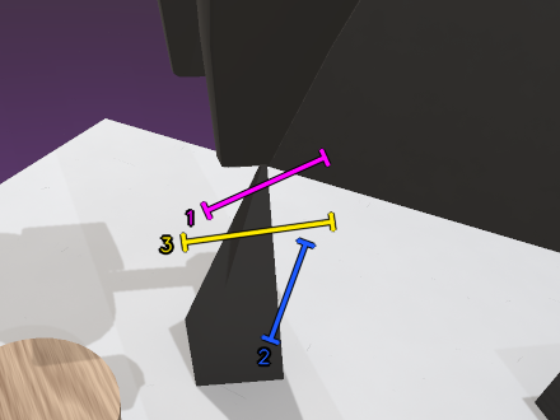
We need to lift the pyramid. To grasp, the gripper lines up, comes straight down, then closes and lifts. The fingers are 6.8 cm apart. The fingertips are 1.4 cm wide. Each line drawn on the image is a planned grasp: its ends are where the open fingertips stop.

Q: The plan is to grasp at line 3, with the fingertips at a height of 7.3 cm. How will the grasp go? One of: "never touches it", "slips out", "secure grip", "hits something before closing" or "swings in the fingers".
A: secure grip
